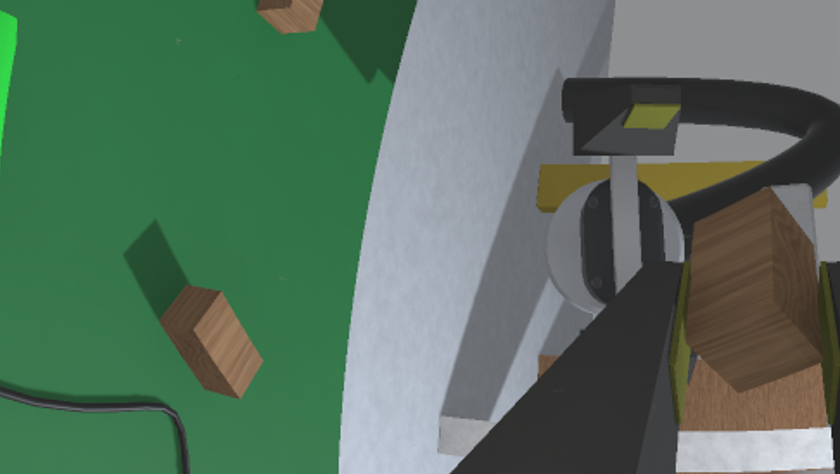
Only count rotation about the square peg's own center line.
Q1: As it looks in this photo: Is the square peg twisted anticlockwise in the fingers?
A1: yes
